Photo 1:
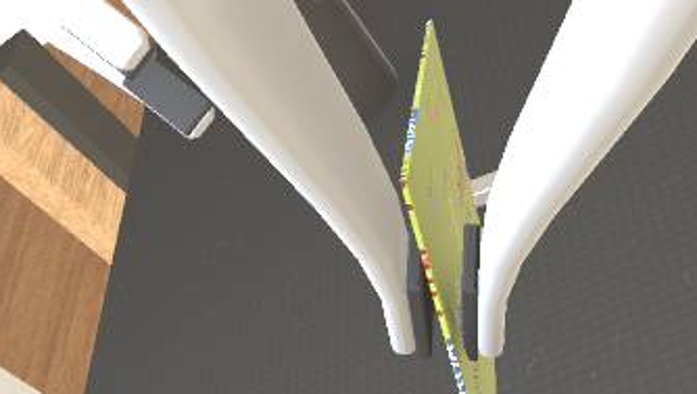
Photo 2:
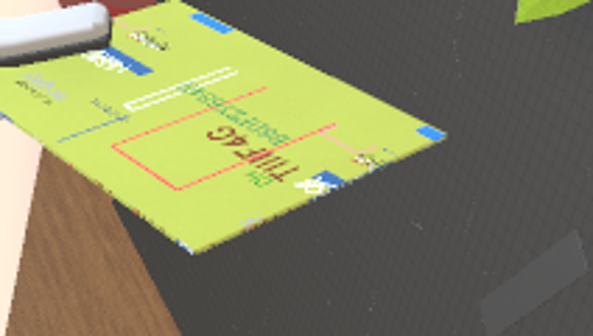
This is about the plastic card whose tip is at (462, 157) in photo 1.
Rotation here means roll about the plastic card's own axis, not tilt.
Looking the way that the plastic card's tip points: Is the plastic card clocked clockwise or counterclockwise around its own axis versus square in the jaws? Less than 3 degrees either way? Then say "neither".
counterclockwise

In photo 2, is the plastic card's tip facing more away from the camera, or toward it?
toward

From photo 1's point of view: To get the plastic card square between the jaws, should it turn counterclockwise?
no

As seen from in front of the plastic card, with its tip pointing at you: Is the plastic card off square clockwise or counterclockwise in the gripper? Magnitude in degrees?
clockwise, 14 degrees
